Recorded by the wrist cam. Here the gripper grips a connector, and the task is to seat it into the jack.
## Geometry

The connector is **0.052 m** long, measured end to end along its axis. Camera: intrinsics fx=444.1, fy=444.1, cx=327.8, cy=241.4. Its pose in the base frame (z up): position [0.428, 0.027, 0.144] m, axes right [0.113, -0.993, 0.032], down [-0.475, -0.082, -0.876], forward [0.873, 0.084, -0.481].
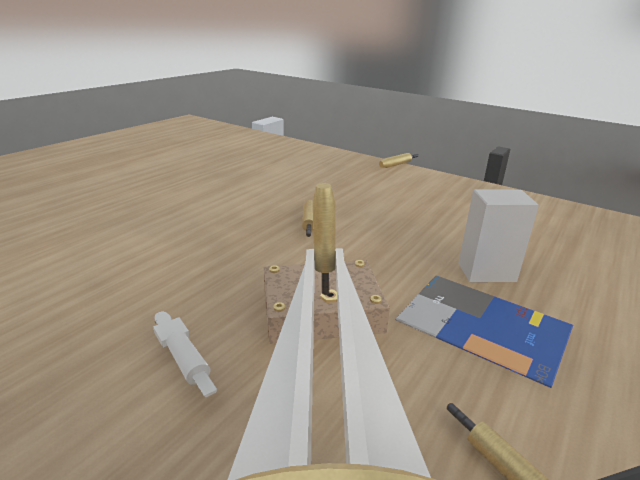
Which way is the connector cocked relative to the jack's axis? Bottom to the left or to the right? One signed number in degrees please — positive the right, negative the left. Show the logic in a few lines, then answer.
Bottom at (325, 293)
50 mm back along its center line: (323, 191)
If it were straight, that would be at (329, 191)
The difference has a component of 5.5 px to the left
At about 2.48 px/mm, that's 5.5 / 2.48 = 2.2 mm
Its rear end leans asin(2.2 / 50) = 3° that way, so its bottom points to the right
Answer: 3
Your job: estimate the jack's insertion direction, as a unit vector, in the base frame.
[0.00, 0.00, -1.00]
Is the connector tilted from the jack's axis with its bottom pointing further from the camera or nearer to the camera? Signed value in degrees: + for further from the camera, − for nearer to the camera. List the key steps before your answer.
If it were straight, the connector would be seen about 55° from end-on
It's seen about 55° from end-on
Its rear end leans 55 - 55 = 0°
Answer: 0
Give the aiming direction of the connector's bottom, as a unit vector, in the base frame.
[-0.01, -0.05, -1.00]
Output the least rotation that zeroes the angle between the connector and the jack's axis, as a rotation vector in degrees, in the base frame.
[3, -1, 0]
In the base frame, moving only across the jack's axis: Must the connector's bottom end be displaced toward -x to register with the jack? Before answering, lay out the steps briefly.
Move to the right ≈ 2.1 mm, along [0.09, -1.00, 0.00]
Move further from the camera ≈ 9.7 mm, along [1.00, 0.09, 0.00]
x: 2.1 × 0.09 + 9.7 × 1.0 = 9.9 mm
Answer: no
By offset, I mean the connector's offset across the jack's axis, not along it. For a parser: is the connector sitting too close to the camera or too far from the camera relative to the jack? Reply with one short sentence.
It is too close to the camera.
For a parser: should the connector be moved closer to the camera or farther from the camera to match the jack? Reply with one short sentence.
It should be moved farther from the camera.
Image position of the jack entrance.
(330, 294)
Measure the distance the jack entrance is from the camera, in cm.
21.6 cm
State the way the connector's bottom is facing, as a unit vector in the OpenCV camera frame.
[0.01, 0.88, 0.47]
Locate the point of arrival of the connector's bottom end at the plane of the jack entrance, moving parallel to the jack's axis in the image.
(325, 306)
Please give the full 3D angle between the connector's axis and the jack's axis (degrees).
3°
